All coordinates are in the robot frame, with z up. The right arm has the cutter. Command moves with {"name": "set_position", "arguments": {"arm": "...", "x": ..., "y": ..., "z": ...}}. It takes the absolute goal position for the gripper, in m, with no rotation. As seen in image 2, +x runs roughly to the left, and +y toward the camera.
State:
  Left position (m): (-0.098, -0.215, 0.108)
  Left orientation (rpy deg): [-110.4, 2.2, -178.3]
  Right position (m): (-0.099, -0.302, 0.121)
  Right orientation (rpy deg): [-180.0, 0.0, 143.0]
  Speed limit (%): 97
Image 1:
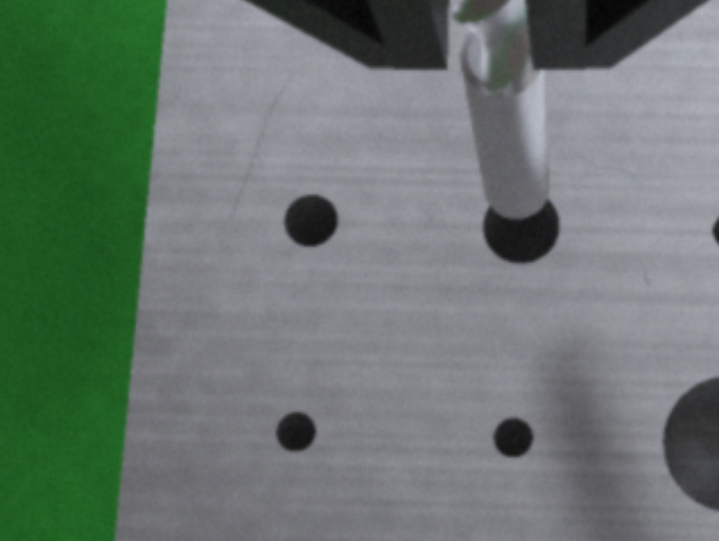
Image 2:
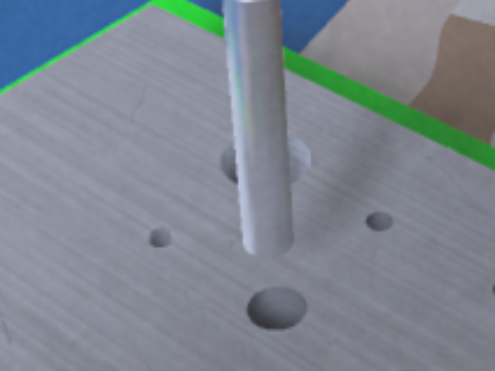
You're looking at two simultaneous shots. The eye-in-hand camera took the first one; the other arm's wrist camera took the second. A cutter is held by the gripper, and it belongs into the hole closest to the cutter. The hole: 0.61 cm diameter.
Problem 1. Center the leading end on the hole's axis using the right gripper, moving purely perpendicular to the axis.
{"name": "set_position", "arguments": {"arm": "right", "x": -0.099, "y": -0.302, "z": 0.121}}
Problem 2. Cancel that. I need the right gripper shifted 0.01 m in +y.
{"name": "set_position", "arguments": {"arm": "right", "x": -0.099, "y": -0.292, "z": 0.121}}
